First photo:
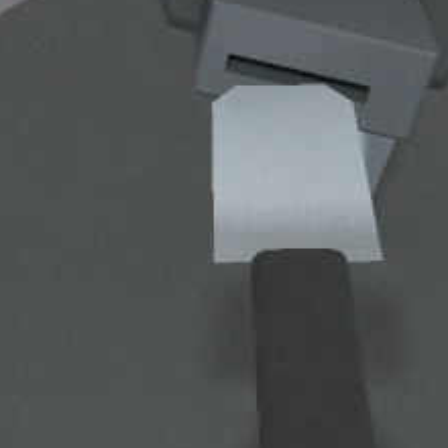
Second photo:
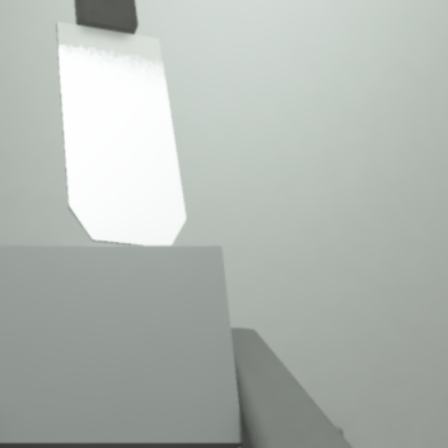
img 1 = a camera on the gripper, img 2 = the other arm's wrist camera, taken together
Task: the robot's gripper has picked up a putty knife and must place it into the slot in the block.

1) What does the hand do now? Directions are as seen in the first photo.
Tilt the putty knife's rear end 5 deg toward the viewer, pivoting on its tip. Twist it 14 deg clockwise, as seen from its rear end. Shift the putty knife 4 mm to the right and 1 mm away from the viewer. Then guide it straight in.
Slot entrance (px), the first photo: [298, 79]
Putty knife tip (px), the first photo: [280, 86]
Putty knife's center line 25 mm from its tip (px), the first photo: [286, 147]
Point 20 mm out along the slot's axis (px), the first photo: [302, 117]
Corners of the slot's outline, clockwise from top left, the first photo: [228, 53], [371, 86], [365, 104], [224, 71]
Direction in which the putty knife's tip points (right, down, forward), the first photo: [0.01, -0.64, 0.76]
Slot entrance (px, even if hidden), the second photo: [114, 268]
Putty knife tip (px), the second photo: [131, 244]
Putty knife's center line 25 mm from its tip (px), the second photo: [121, 153]
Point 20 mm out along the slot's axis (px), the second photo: [111, 188]
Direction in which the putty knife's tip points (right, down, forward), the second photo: [0.04, 0.88, -0.48]
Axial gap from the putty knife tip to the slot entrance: 6 mm
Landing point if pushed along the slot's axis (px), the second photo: [132, 269]
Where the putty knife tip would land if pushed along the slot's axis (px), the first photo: [279, 75]
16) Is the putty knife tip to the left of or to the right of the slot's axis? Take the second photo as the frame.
Right
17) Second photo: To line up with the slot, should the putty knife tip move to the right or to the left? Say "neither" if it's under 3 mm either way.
Left
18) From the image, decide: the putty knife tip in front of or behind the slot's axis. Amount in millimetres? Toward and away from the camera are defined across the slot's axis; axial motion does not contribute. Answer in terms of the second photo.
1 mm behind
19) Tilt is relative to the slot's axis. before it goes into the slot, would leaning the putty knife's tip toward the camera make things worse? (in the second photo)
yes
